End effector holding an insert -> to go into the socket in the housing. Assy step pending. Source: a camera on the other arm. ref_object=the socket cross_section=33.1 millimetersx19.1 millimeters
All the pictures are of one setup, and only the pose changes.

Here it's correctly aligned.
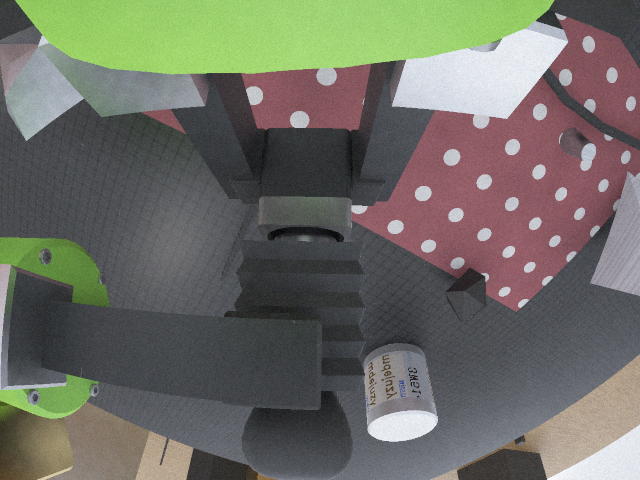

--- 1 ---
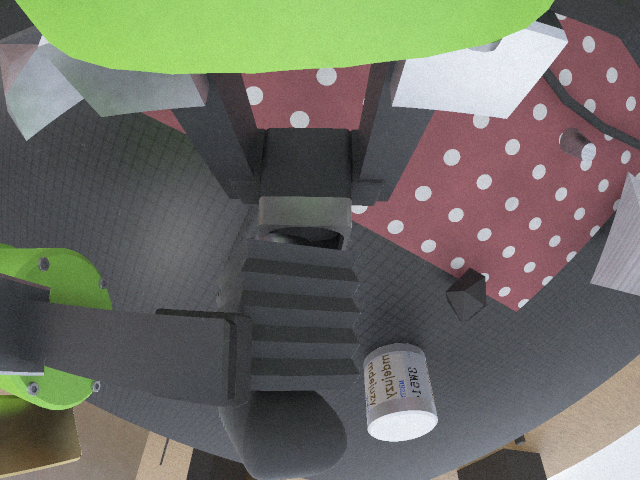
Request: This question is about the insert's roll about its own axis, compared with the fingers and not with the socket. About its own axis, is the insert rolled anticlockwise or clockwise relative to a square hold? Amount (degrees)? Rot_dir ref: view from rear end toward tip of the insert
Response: Clockwise, 29°
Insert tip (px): (274, 248)
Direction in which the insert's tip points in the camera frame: [0.02, -0.96, 0.29]

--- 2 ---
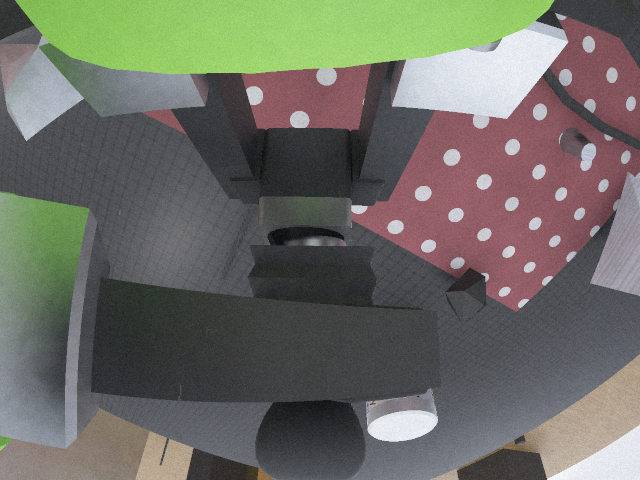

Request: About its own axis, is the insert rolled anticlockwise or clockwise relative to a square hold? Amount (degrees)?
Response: Anticlockwise, 28°
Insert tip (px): (315, 250)
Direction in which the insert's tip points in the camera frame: [0.01, -0.96, 0.28]
